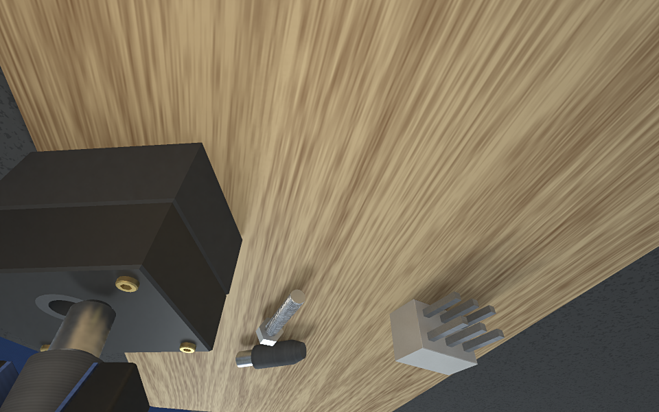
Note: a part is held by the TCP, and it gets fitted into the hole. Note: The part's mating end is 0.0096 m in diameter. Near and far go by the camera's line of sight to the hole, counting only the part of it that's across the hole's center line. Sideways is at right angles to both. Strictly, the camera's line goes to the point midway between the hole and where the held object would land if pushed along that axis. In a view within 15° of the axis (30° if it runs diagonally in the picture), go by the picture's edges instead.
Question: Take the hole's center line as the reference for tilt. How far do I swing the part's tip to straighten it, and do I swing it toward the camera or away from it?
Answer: 8.4°, toward the camera

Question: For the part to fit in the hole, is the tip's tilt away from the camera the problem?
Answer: Yes

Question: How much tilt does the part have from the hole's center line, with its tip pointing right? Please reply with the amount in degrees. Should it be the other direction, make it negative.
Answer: -3.1

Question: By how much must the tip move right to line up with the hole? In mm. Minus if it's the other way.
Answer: -4.6

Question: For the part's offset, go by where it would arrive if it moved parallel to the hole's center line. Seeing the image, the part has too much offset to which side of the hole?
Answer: The right

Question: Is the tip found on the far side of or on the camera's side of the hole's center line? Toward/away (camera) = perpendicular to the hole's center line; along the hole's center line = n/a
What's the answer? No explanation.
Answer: camera's side
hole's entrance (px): [70, 309]
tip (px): [95, 307]
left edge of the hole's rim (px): [48, 303]
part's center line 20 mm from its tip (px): [54, 397]
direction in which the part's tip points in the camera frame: [-0.12, -0.65, 0.75]
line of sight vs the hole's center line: 69.0 deg
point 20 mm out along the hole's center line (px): [19, 395]
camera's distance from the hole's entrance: 11.2 cm
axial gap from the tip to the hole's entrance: 2.2 mm
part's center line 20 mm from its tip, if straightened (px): [44, 400]
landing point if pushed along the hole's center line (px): [100, 299]
